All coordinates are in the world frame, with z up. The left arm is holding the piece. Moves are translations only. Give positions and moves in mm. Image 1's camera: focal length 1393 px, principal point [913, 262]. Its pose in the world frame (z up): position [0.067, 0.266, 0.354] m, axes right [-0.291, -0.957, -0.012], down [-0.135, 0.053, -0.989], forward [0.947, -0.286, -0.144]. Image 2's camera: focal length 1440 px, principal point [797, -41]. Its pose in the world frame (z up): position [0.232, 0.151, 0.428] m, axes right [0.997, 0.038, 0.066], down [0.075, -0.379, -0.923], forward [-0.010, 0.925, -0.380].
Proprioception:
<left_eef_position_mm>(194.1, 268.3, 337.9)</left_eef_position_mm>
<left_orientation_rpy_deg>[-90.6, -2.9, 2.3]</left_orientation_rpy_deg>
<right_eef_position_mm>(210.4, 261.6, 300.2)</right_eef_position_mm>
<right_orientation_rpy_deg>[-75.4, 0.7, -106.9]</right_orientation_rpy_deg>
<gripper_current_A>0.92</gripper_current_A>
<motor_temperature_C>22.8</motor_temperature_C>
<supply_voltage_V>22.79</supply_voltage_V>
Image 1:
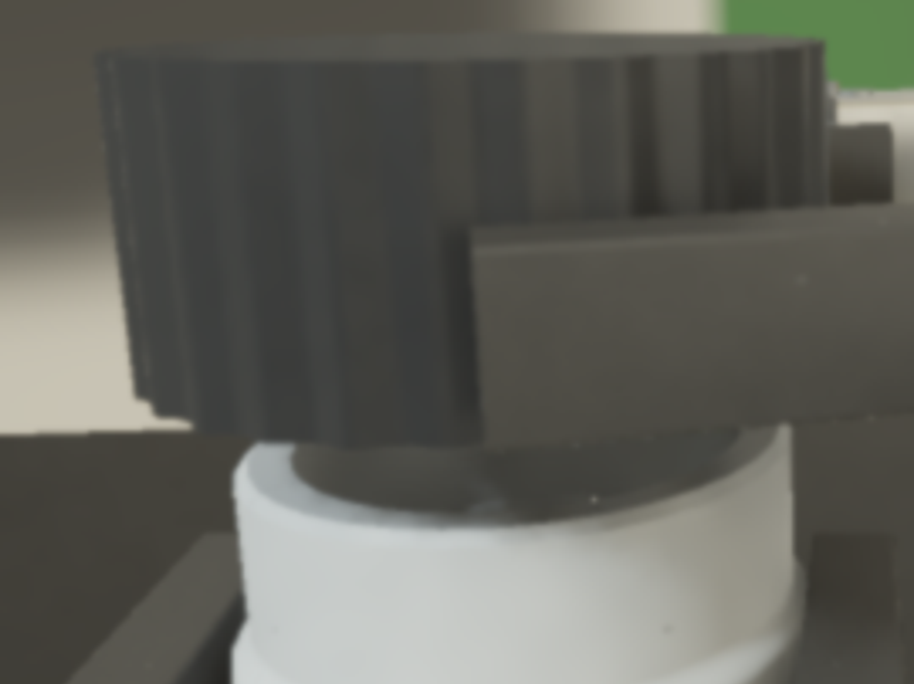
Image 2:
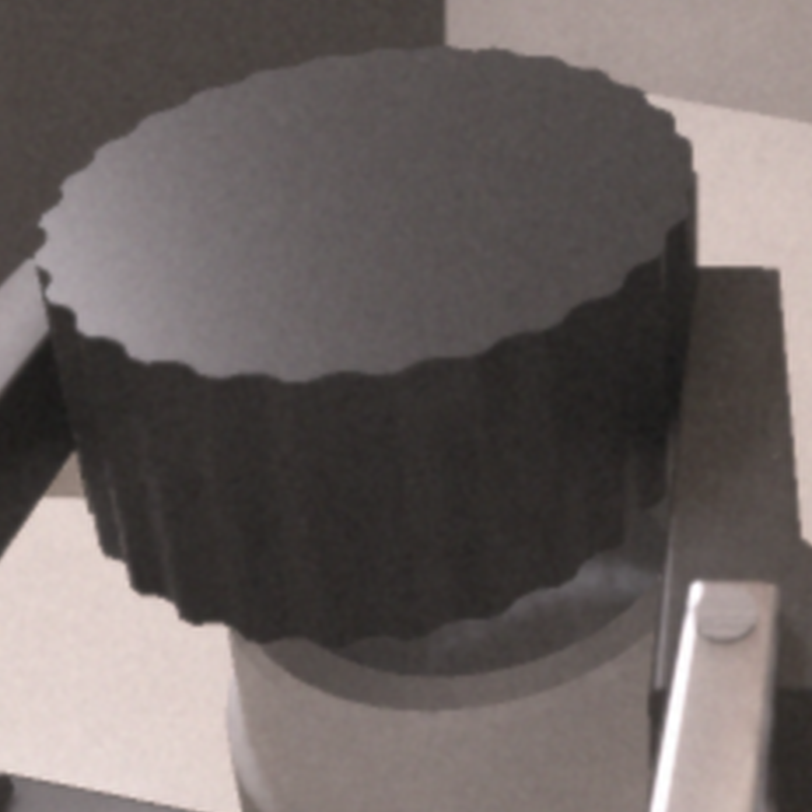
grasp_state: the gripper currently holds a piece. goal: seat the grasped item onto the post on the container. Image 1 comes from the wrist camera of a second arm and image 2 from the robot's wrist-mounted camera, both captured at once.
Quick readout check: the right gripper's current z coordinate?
300.2 mm

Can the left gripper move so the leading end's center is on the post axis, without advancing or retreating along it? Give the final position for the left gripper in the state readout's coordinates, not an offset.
(201.2, 266.9, 338.3)
